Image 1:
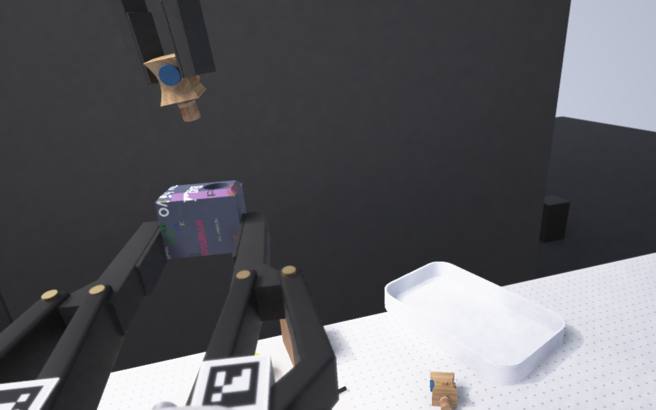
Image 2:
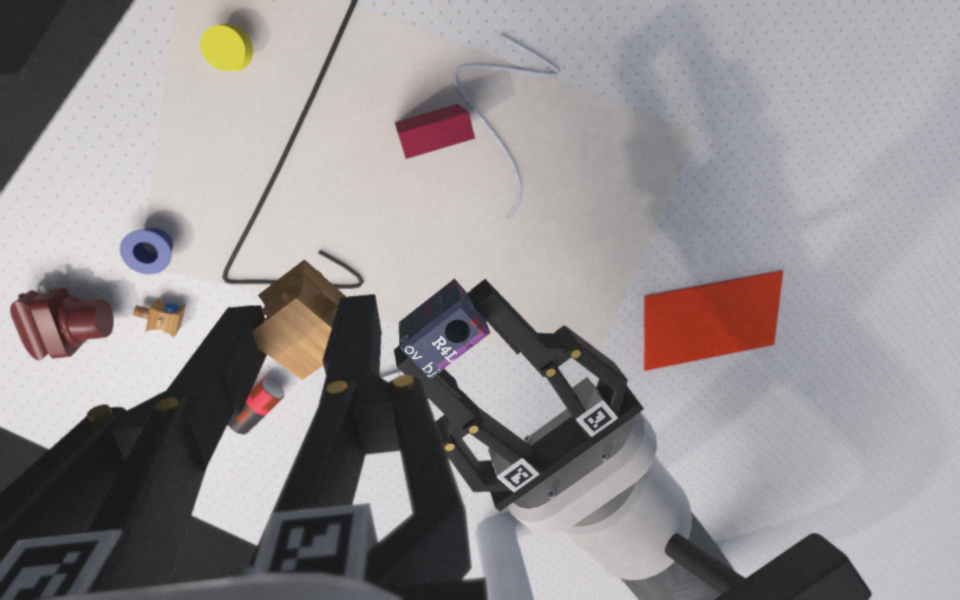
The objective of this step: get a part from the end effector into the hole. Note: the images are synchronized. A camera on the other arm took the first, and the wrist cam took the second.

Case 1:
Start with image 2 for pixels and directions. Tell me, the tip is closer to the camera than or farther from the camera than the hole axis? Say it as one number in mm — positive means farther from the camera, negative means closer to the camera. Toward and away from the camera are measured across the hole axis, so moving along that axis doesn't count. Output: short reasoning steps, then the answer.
Image 2: tip at (310, 279), hole at (457, 331)
Image 1: tip at (192, 119), hole at (216, 186)
Let g be the gap along the axis, d the offset away from image 2's camera, and s the offset to the right in image 2
s ≈ -54.9 mm
In image 2 it looks -30.1 mm out along the axis: 0.43 g + 0.87 d + 0.23 s = -30.1
In image 1 it looks 39.4 mm out along the axis: 0.97 g - 0.14 d - 0.19 s = 39.4
Solving: g = 25.2 mm, d = -32.5 mm
Answer: -32.5
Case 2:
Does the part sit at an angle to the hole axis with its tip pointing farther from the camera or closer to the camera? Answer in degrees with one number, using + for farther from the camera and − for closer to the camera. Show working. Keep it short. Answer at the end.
If it were straight, the part would be seen about 21° from end-on
It's seen about 33° from end-on
Its tail end leans 33 - 21 = 12° farther from the camera, so its tip points closer to the camera
Answer: -12
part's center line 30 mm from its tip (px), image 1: (172, 64)
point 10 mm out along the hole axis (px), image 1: (212, 164)
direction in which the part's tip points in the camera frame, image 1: [0.19, 0.86, 0.48]
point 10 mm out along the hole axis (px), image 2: (460, 341)
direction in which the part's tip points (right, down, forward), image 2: [-0.14, -0.57, 0.81]
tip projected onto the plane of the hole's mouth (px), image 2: (318, 257)
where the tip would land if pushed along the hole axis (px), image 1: (200, 162)
